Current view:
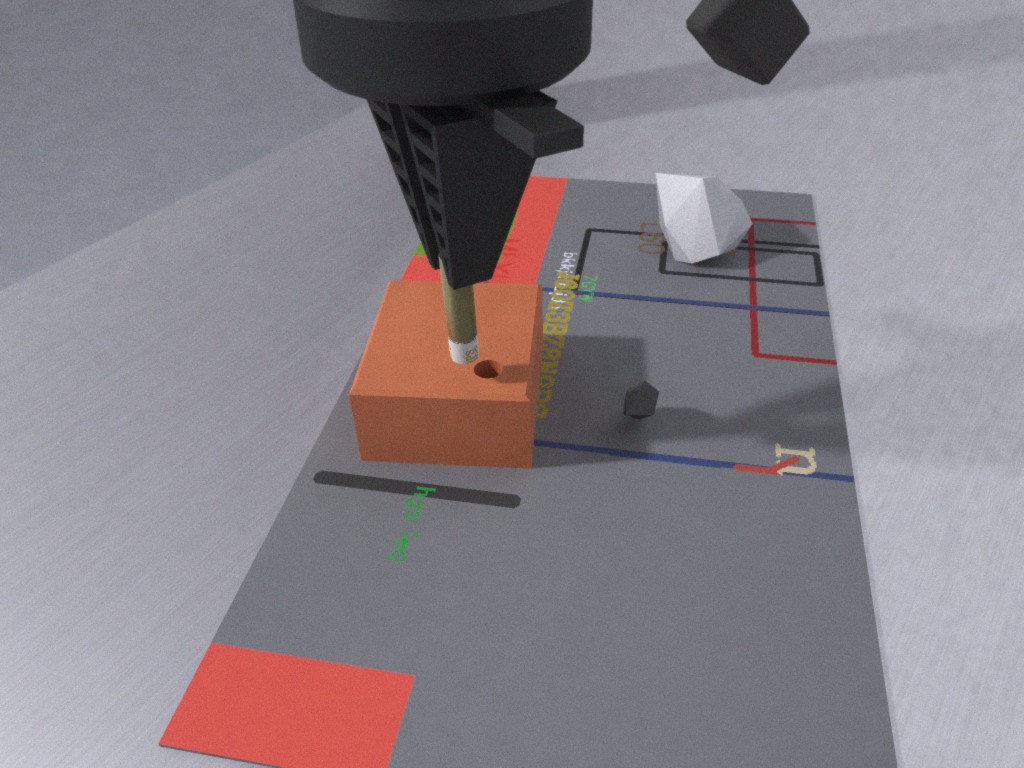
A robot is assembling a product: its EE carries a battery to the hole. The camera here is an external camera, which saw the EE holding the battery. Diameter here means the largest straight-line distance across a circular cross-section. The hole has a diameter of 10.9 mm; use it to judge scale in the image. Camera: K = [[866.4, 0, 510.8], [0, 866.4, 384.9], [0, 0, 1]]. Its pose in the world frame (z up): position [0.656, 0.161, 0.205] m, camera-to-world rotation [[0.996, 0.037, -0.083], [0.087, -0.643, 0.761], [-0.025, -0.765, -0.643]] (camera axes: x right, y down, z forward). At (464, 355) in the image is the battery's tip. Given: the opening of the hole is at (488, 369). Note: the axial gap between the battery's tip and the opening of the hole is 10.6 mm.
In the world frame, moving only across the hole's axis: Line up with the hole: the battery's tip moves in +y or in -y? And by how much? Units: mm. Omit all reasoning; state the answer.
+y, 5.5 mm
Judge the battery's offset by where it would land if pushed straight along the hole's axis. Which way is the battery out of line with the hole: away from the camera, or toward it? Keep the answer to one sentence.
It is out of line toward the camera.
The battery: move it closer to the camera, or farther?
Farther
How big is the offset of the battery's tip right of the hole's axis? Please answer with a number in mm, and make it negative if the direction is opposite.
-8.3
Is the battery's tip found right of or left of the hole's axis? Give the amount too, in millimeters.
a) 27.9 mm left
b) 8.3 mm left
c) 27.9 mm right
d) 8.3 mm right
b
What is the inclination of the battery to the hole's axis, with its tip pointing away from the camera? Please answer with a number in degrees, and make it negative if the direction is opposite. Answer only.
3
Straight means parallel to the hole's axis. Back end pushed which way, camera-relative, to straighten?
Away from the camera.
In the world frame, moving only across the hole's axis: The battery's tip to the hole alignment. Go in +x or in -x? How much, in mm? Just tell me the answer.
+x, 7.5 mm
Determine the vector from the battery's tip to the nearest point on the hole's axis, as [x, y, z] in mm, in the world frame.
[7.5, 5.5, 0.0]
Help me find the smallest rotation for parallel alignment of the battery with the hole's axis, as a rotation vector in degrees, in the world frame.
[-3, 1, 0]
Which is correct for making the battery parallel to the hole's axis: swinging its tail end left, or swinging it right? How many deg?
right, 1 degree
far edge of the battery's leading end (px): (464, 346)
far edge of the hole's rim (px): (487, 360)
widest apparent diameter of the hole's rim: 29 px
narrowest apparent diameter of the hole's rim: 18 px
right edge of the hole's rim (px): (502, 368)
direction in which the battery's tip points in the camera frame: [0.04, 0.73, 0.68]
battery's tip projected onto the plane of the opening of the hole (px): (466, 377)
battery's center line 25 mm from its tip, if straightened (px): (460, 298)
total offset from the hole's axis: 9.3 mm
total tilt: 3 degrees
